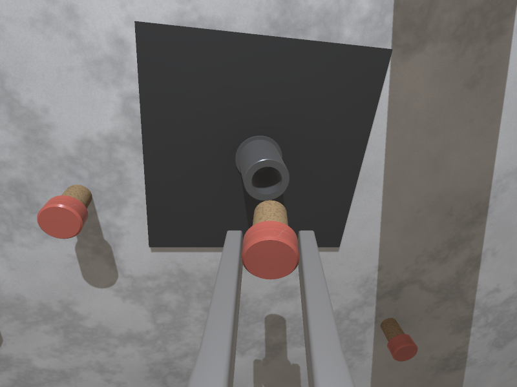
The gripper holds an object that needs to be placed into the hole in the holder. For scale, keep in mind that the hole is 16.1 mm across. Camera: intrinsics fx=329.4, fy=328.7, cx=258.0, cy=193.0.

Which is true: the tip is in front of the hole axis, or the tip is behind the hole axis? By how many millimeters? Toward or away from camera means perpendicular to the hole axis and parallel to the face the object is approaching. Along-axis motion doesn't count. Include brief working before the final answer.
Tip at (270, 214), hole at (266, 180)
Gap along the axis ≈ 28.0 mm
Pushed straight in, it lands at (261, 185)
Its miss has a component of 2.9 px away from the viewer
Scale that way ≈ 1.7 px/mm
Offset = 2.9 / 1.7 = 1.7 mm
=> behind, 1.7 mm

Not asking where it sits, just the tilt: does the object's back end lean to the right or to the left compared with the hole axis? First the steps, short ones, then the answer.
Tip at (270, 214)
20 mm back along its center line: (270, 243)
If it were straight, that would be at (278, 240)
The difference has a component of 8.8 px to the left
At about 2.53 px/mm, that's 8.8 / 2.53 = 3.5 mm
Its back end leans asin(3.5 / 20) = 10° that way, so its tip points to the right
=> left

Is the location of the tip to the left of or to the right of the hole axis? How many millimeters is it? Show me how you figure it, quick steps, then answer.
Tip at (270, 214), hole at (266, 180)
Gap along the axis ≈ 28.0 mm
Pushed straight in, it lands at (261, 185)
Its miss has a component of 6.8 px to the left
Scale that way ≈ 1.93 px/mm
Offset = 6.8 / 1.93 = 3.5 mm
=> left, 3.5 mm
